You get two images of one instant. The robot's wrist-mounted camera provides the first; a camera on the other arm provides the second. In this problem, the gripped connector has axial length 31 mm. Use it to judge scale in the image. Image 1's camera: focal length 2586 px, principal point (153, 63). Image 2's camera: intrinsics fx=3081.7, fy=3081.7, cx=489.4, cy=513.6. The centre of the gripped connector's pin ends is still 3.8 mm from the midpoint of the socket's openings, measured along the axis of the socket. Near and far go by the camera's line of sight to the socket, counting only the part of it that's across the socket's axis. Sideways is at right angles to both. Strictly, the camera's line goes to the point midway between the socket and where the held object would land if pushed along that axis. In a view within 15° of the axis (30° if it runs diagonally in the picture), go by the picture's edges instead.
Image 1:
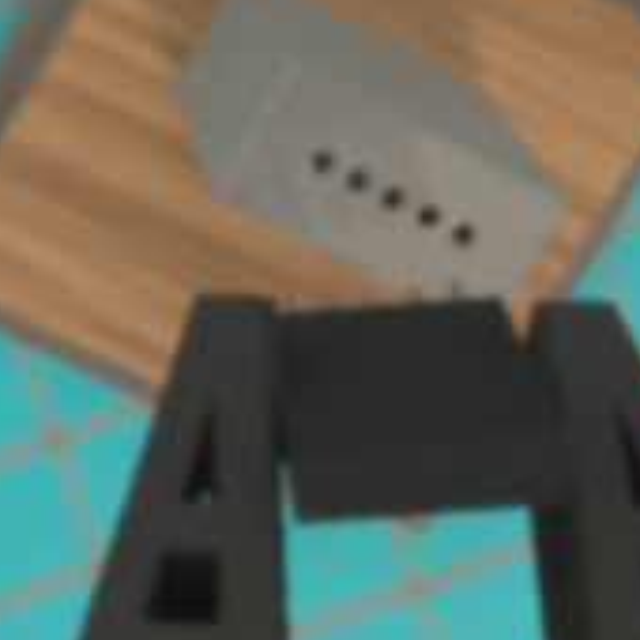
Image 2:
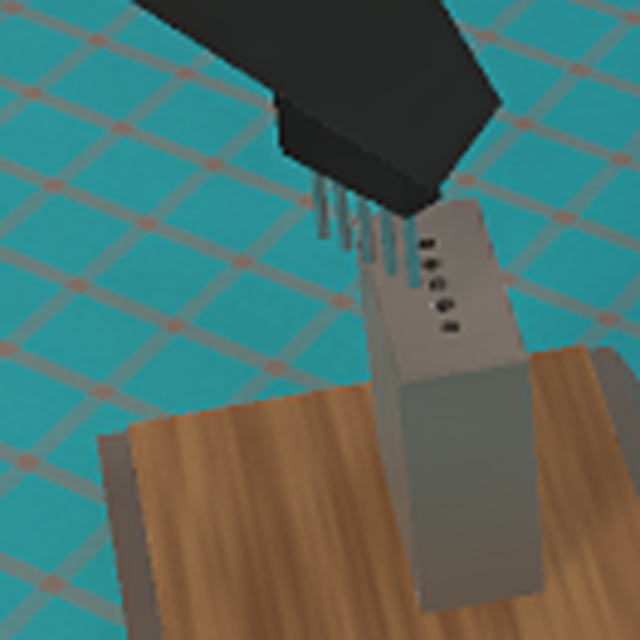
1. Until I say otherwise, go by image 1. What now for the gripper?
Tilt the gripped connector's rear end 2 degrees right and 5 degrees away from the camera, pivoting on its leading end. Twist it 33 degrees clockwise, as seen from its rear end. Move the gripped connector 4 mm right and 3 mm towards the camera. Then guide it straight in.
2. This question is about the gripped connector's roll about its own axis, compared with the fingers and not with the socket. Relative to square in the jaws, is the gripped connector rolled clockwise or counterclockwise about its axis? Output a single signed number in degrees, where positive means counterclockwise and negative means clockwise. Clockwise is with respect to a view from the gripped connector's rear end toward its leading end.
5
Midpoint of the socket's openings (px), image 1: (394, 200)
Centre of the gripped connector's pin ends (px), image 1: (370, 294)
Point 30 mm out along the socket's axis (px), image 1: (502, 390)
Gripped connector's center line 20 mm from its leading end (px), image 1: (408, 409)
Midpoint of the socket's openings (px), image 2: (438, 283)
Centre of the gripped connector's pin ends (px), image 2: (369, 260)
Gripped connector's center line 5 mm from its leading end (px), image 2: (363, 204)
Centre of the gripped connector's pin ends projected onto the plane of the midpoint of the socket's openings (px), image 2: (373, 299)
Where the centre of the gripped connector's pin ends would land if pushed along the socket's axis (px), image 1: (360, 272)
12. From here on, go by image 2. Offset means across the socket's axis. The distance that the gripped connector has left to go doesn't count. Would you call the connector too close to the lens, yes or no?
Yes
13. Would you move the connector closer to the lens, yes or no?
No
